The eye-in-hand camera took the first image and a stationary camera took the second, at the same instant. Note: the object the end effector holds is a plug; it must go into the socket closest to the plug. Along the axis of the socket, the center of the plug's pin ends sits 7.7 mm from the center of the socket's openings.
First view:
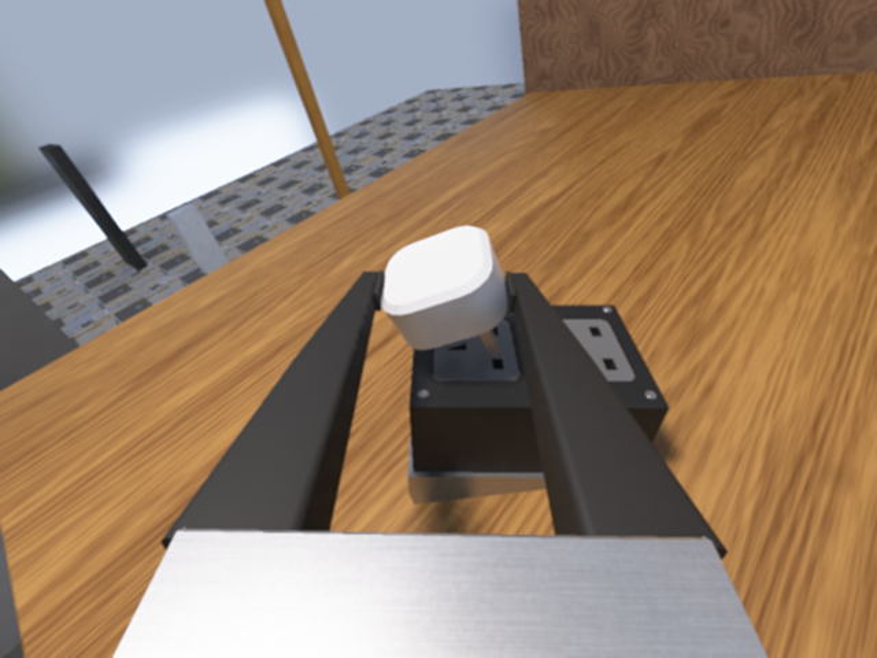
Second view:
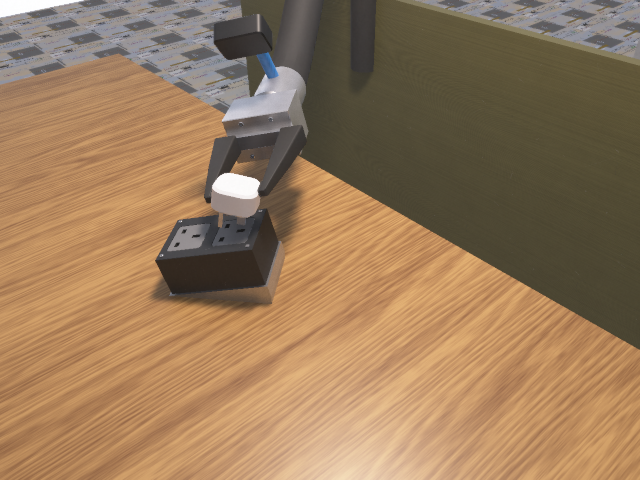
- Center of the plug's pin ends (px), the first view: (471, 339)
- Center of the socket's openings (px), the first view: (473, 346)
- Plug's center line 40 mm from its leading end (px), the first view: (434, 268)
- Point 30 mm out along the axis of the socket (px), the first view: (477, 290)
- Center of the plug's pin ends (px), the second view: (233, 222)
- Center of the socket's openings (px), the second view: (233, 231)
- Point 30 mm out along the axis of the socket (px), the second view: (223, 206)
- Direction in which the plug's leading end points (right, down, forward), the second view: [-0.17, 0.82, 0.54]
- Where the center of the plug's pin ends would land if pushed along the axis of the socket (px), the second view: (236, 228)
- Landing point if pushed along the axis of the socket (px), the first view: (471, 352)
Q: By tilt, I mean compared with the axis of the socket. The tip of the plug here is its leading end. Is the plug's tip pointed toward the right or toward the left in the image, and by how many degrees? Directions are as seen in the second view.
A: Toward the left, 23°
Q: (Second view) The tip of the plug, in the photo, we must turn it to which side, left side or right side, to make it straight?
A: right
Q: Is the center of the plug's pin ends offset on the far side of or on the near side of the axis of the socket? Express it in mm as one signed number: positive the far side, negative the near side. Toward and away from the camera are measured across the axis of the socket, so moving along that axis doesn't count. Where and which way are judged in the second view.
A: +3
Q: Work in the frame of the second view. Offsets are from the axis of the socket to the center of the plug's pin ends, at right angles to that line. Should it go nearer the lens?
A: Yes
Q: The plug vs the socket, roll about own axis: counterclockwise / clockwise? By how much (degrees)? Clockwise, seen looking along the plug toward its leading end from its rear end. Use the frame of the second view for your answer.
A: Clockwise, 1°
